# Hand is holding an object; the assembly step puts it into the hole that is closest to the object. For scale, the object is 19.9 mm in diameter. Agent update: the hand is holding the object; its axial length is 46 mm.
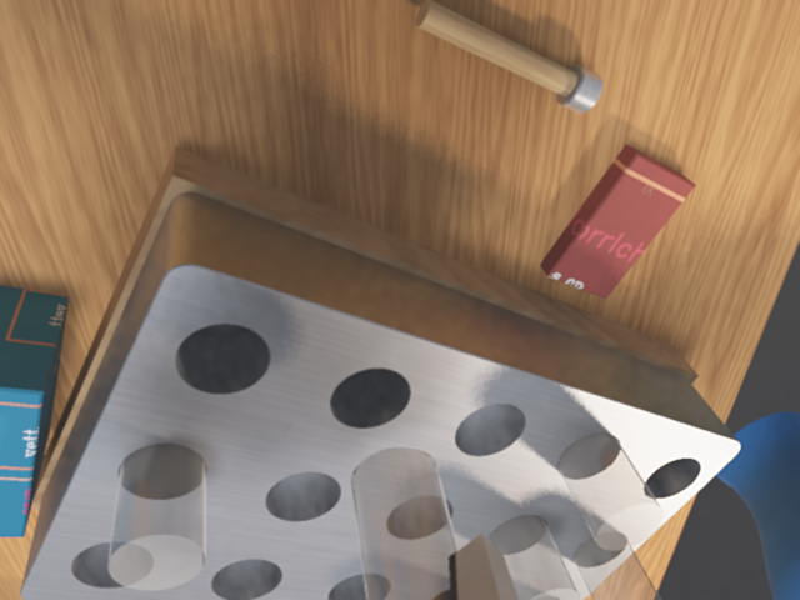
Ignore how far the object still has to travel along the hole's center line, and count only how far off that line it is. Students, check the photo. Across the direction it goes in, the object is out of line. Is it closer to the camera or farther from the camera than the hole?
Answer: Farther
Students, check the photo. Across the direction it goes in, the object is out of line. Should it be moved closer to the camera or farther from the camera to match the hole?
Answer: Closer
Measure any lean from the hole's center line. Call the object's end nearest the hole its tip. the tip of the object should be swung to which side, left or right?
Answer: left
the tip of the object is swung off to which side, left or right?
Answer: right
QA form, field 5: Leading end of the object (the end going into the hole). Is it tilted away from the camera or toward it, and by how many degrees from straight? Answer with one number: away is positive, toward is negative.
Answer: -2.4°
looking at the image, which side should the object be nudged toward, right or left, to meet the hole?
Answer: left
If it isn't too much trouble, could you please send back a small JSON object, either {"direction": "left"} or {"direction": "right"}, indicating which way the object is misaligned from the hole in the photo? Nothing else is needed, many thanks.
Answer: {"direction": "right"}
